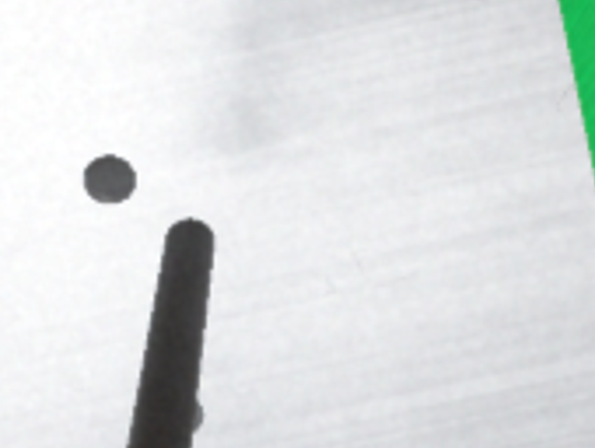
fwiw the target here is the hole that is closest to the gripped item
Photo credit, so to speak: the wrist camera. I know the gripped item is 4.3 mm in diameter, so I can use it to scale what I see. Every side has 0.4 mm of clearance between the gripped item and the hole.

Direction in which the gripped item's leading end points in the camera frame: [0.02, -0.27, 0.96]
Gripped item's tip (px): [190, 239]
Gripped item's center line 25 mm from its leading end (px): [165, 408]
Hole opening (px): [109, 179]
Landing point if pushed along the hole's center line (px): [196, 180]
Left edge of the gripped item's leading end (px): [165, 234]
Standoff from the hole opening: 12 mm
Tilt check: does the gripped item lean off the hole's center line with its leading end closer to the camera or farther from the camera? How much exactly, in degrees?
Closer, 1°
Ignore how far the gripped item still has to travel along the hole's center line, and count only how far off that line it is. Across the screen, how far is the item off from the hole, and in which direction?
8 mm to the right
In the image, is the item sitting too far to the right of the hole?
Yes
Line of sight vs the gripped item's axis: 28°
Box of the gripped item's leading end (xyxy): [165, 215, 215, 262]
